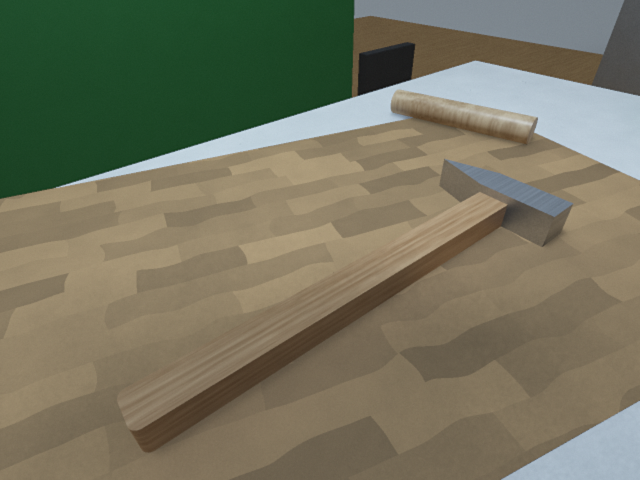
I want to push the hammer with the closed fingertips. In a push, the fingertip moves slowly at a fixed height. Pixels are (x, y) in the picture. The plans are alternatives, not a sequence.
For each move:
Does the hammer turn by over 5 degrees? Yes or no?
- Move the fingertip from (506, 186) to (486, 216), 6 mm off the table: No
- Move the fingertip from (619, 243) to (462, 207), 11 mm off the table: No
